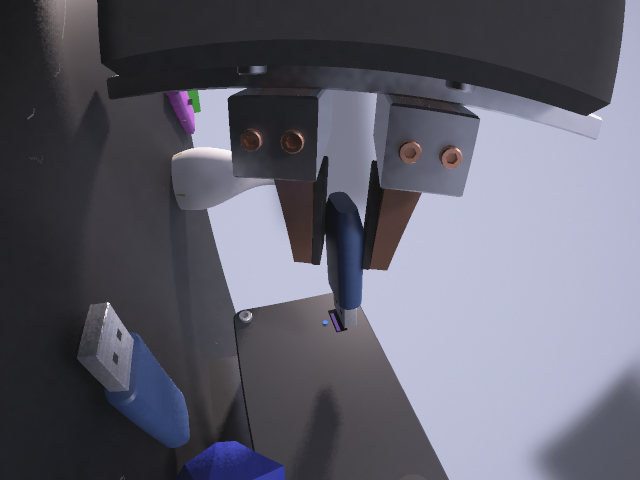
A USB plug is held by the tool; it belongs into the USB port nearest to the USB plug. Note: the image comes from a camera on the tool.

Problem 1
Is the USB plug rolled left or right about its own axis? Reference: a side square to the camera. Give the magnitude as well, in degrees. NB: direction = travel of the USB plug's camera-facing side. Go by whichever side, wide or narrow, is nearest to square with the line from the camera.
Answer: 19 degrees right
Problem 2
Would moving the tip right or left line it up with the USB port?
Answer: Left
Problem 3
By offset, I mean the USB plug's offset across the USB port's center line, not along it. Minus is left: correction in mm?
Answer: -2.7 mm
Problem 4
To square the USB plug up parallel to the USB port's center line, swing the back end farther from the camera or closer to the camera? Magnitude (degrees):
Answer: 1 degree farther
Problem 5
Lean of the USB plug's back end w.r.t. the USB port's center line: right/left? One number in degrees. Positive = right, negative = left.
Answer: -3
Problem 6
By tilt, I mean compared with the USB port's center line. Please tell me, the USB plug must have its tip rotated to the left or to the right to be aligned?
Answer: To the left.
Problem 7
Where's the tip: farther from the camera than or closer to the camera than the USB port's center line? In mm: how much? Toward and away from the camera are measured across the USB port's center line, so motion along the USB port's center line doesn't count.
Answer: 8.7 mm closer
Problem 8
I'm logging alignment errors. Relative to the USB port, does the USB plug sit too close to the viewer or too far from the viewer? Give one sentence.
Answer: It sits too close to the viewer.
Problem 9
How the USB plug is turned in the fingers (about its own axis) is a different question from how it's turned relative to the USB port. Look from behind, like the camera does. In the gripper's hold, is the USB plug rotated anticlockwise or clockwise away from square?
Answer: It's rotated anticlockwise by 23 degrees.
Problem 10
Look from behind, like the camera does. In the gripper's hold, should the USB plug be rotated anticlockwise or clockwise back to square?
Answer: It should be rotated clockwise by 23 degrees.
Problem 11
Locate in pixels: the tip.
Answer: (344, 314)
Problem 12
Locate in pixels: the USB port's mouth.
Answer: (337, 320)
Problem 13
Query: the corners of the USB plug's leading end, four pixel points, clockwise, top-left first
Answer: (333, 304), (345, 301), (356, 325), (344, 328)
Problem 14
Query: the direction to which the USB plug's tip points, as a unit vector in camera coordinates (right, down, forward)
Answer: [0.06, 0.81, 0.58]
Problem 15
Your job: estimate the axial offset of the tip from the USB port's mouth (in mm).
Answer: 13.9
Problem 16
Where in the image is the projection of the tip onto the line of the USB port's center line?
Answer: (338, 297)
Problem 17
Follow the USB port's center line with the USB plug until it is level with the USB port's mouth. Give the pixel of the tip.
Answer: (343, 337)
